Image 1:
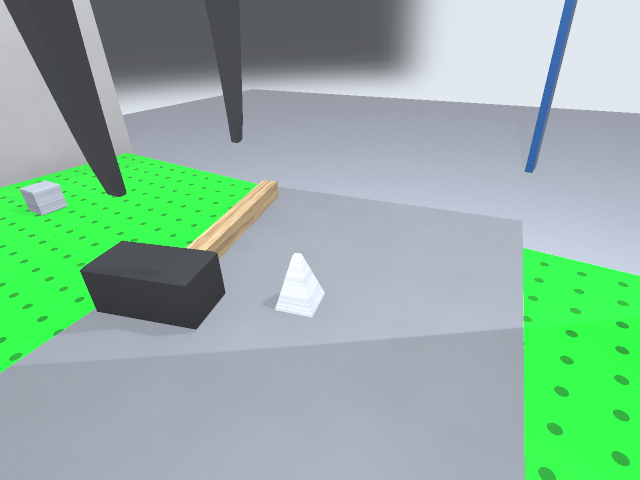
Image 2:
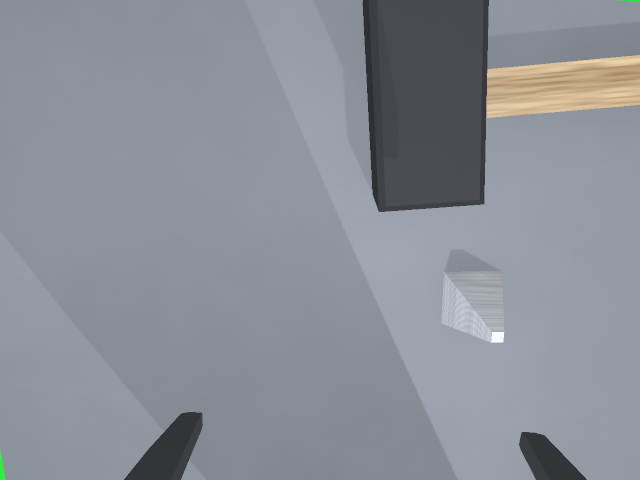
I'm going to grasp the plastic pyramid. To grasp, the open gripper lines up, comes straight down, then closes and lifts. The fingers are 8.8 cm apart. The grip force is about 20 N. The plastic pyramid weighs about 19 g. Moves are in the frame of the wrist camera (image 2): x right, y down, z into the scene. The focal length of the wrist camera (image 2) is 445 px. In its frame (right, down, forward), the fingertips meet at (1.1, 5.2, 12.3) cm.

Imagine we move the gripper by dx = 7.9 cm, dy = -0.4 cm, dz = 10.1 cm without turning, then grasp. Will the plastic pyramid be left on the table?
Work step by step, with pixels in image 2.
Open fingertips: (410, 331) and (586, 340)
Their height above the table: 4.3 cm
Way in: clear.
The fingers overlap it by 0.4 cm from their tips.
Width at the pads: 0.8 cm
Once gripped, the pads press on it about 15° from head-on.
Weight: about 19 g
Center of mass: (478, 308), 0.2 cm horizontally from the middle of where it's gripped
The pads can hold that.
Answer: No
